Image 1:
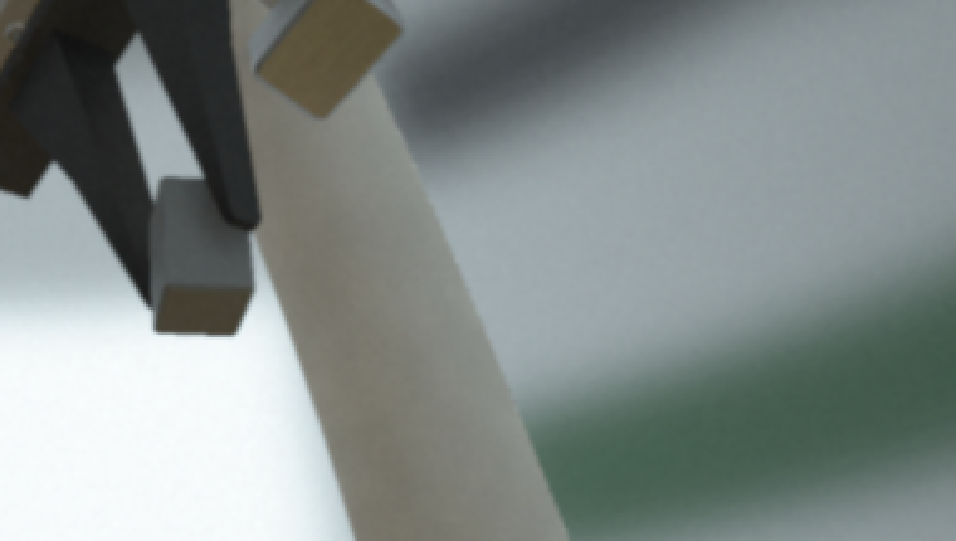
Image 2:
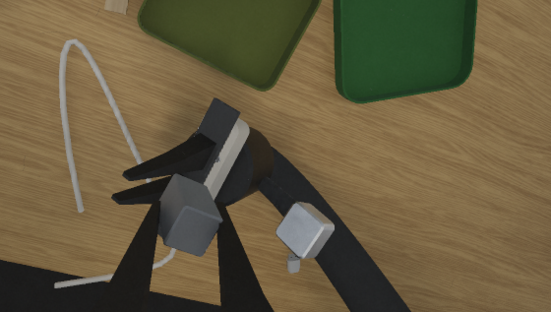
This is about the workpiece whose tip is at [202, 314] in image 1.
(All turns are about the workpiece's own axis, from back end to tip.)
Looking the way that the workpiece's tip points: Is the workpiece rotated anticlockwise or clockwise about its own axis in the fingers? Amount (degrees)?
27° clockwise

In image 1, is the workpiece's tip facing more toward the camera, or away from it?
Toward

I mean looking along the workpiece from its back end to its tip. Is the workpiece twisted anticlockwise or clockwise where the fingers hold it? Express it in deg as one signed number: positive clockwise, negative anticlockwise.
+27
